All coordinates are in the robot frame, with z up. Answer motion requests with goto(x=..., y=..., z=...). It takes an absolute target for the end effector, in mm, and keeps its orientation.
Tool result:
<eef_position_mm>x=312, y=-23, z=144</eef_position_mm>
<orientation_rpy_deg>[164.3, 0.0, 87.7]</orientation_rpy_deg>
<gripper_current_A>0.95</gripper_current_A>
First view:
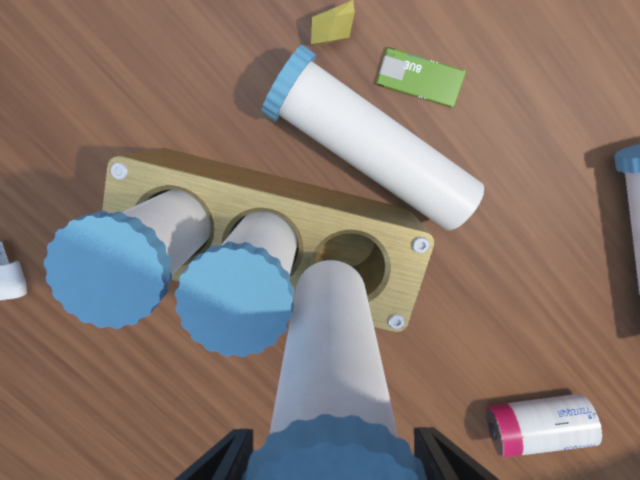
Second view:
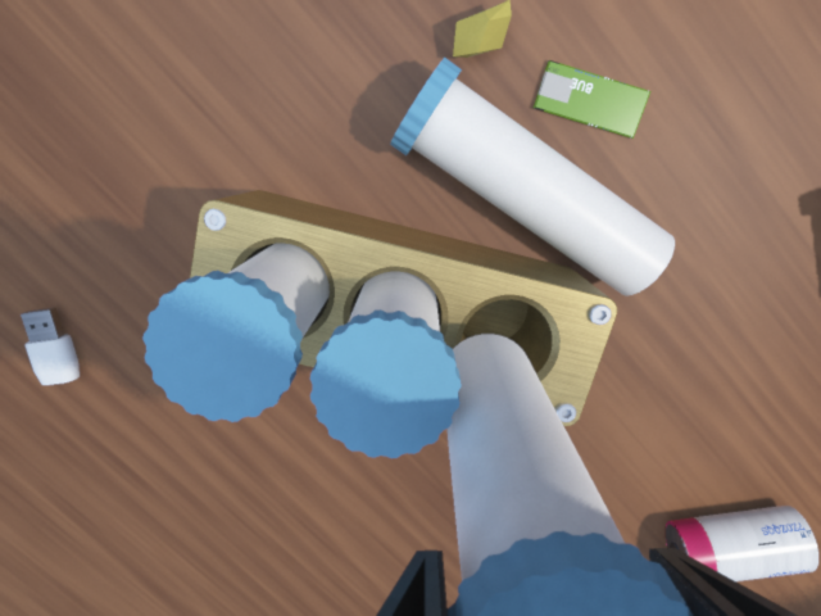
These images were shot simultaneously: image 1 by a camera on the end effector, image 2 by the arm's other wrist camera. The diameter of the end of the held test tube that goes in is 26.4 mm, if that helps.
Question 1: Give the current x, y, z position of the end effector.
x=312, y=-23, z=144
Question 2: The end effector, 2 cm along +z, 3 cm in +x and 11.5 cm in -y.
goto(x=342, y=-138, z=164)
